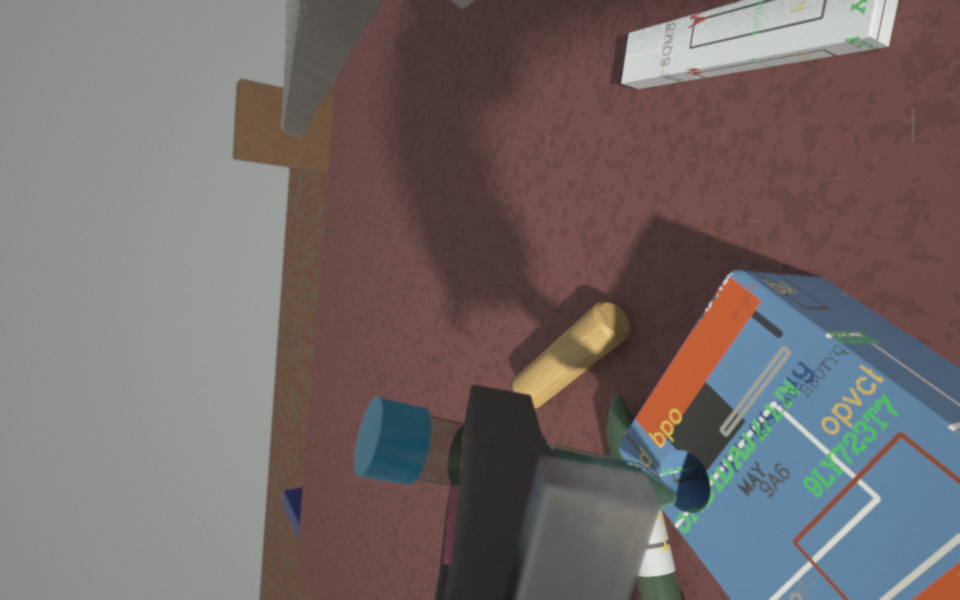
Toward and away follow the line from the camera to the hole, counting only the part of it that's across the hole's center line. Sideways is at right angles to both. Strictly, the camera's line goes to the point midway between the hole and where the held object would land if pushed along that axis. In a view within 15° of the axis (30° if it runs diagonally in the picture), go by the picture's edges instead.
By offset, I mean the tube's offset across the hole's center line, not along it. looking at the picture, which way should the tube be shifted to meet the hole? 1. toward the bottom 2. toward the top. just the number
2
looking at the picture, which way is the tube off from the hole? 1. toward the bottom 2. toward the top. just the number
1
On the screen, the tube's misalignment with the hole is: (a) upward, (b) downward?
(b) downward
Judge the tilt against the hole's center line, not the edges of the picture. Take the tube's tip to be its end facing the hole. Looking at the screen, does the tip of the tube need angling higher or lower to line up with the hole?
Higher
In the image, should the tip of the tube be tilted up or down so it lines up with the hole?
up
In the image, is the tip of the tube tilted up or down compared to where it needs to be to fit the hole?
down
